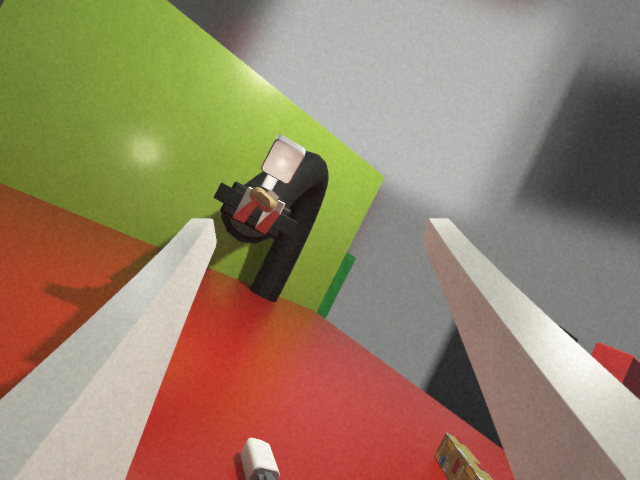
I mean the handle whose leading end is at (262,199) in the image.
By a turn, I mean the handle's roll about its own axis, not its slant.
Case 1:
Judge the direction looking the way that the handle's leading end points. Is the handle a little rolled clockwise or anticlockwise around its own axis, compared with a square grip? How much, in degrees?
anticlockwise, 15.8°
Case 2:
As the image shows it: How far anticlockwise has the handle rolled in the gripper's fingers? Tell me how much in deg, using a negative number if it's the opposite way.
-15.8
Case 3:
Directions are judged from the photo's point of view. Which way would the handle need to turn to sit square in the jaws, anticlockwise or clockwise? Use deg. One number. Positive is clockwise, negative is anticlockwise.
-15.8
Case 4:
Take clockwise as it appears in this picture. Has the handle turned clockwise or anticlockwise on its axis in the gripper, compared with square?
clockwise
